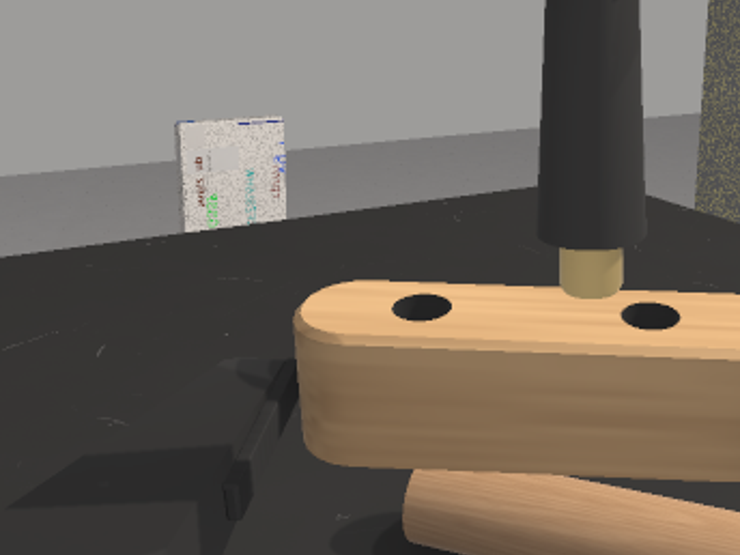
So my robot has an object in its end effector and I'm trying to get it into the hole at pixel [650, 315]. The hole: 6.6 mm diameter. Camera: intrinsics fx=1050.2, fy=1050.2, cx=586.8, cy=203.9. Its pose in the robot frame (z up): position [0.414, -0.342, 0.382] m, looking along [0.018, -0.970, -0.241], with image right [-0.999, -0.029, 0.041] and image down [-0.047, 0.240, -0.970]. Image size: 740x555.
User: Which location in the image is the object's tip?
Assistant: (590,288)
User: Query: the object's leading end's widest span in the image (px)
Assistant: 56 px
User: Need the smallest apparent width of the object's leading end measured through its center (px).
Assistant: 20 px
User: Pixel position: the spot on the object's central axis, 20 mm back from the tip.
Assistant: (591,72)
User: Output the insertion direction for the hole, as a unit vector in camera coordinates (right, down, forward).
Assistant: [-0.03, 0.93, 0.37]
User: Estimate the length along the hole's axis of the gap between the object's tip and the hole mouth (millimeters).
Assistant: 11.1 mm
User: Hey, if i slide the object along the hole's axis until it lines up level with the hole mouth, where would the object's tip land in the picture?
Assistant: (587,393)
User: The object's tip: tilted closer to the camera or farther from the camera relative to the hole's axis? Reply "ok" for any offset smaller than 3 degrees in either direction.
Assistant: Closer
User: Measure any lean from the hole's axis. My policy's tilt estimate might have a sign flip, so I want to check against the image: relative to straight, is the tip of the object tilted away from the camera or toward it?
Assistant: The tip is tilted toward the camera.
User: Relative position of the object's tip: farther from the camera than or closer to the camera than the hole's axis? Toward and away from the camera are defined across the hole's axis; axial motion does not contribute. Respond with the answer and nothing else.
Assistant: Closer
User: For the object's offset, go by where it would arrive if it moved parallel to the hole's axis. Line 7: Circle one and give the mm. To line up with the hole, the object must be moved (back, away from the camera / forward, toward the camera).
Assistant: Back, away from the camera, 16.4 mm
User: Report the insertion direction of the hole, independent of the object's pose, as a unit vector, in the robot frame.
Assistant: [-0.01, -0.14, -0.99]
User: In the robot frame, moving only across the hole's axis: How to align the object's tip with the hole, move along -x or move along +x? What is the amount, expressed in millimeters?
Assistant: -x, 6.4 mm
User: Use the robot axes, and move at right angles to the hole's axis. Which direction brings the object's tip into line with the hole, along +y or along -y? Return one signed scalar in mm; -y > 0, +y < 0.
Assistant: 16.1
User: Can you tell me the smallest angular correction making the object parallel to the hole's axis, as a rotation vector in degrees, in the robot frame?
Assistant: [-5, -1, 0]
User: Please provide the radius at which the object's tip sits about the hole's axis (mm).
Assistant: 17.4 mm
